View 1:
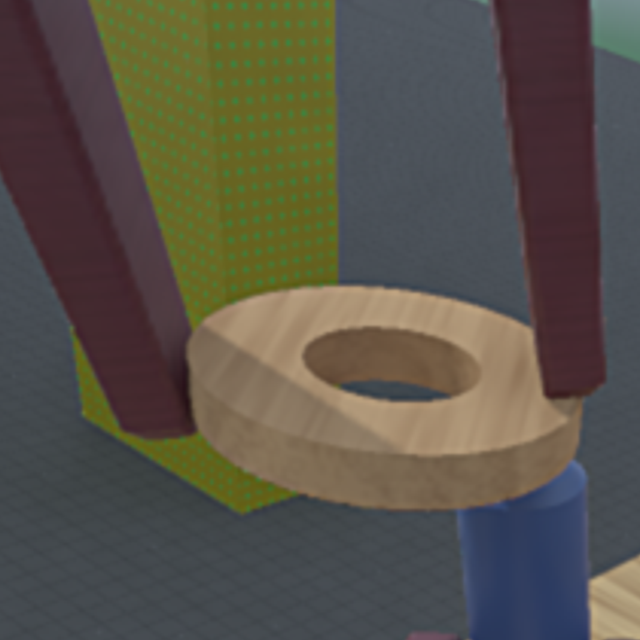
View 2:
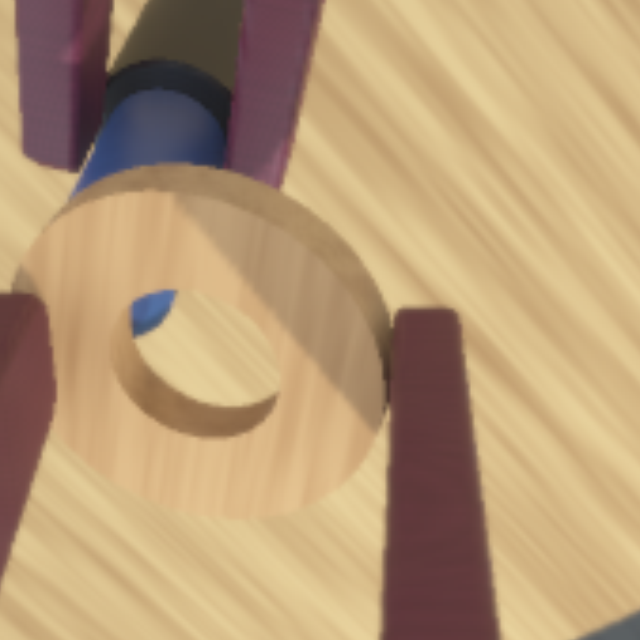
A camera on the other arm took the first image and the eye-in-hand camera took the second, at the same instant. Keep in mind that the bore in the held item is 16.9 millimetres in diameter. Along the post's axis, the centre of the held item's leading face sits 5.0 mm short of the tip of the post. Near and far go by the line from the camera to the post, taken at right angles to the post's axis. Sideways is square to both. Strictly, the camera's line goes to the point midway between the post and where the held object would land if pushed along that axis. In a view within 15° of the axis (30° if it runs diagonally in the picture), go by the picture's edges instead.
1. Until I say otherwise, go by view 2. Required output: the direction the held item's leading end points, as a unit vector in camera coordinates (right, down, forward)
[0.18, -0.60, 0.78]
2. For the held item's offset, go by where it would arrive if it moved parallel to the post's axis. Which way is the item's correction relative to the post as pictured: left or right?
Left
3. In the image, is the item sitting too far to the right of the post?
Yes
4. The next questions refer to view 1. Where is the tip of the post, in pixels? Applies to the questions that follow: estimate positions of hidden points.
[519, 460]
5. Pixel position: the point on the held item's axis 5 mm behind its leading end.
[393, 370]
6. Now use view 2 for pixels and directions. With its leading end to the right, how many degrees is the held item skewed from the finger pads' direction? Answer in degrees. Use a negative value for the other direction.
11.7
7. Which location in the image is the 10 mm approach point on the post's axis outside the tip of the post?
[75, 350]
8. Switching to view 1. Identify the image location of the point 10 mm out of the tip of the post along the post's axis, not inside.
[512, 368]
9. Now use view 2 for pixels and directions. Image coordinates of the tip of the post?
[100, 294]
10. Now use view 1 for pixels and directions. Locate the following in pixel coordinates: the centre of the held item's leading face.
[393, 417]
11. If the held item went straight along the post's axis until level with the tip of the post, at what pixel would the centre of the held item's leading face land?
[399, 463]
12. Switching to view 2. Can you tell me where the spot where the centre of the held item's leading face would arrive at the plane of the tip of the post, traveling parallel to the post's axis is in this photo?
[222, 307]
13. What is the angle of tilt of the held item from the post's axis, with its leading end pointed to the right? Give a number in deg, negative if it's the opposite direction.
7.4
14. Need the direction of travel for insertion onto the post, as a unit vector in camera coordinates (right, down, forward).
[0.05, -0.64, 0.77]
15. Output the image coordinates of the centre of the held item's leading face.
[213, 335]
